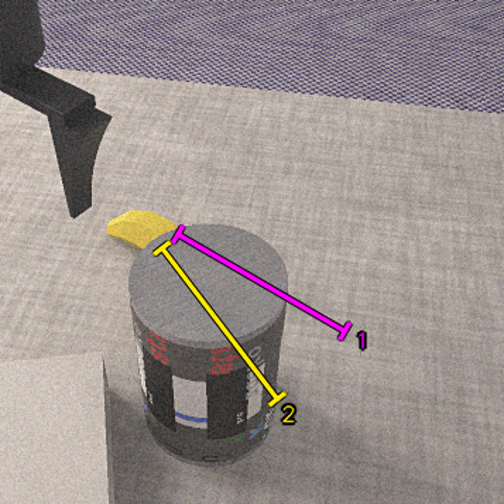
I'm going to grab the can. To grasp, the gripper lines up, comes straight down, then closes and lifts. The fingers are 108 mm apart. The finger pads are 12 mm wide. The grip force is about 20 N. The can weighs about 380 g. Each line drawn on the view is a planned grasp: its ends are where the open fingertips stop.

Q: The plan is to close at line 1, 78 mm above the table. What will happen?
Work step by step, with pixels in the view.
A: Open fingertips: (177, 234) and (344, 331)
Way in: clear.
The fingers overlap it by 32 mm from their tips.
They meet a corner or a slope.
That's too steep for friction to hold.
Answer: It slips out as the fingers close.
